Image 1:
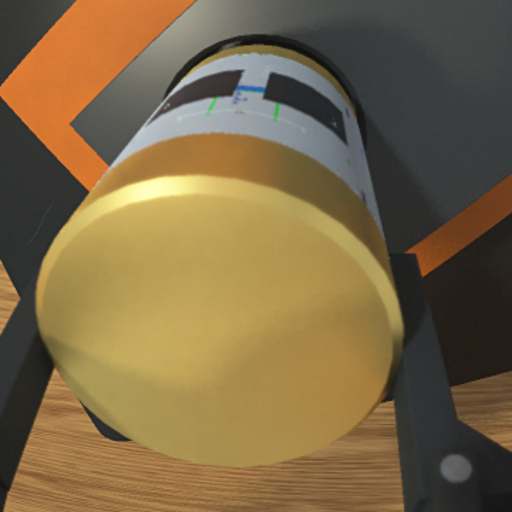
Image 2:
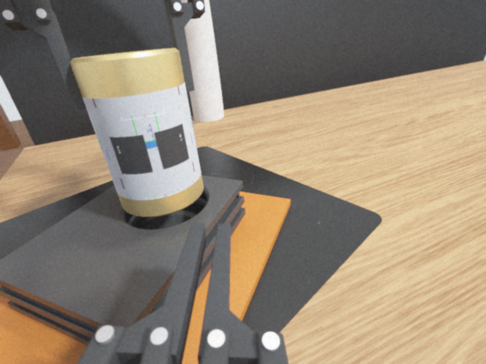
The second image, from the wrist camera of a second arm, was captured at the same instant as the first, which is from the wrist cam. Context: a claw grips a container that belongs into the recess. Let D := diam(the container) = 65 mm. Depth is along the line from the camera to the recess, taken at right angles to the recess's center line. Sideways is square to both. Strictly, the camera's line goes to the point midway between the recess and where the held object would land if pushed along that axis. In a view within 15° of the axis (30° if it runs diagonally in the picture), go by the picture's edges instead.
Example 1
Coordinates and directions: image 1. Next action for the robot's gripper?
Move the container 2.1 mm farther from the camera. Then push it straight in.
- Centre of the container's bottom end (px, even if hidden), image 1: (259, 141)
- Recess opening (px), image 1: (260, 139)
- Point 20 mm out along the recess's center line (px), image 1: (255, 160)
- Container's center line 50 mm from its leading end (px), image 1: (243, 210)
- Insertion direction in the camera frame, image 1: [0.02, -0.34, 0.94]
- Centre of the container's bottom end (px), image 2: (164, 194)
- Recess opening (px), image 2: (166, 201)
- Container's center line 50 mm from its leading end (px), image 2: (148, 136)
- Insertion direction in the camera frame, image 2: [0.07, 0.86, 0.50]
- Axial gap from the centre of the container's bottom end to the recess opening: 7.8 mm
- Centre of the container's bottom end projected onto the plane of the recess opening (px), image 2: (166, 202)
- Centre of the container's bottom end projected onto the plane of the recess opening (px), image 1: (261, 133)
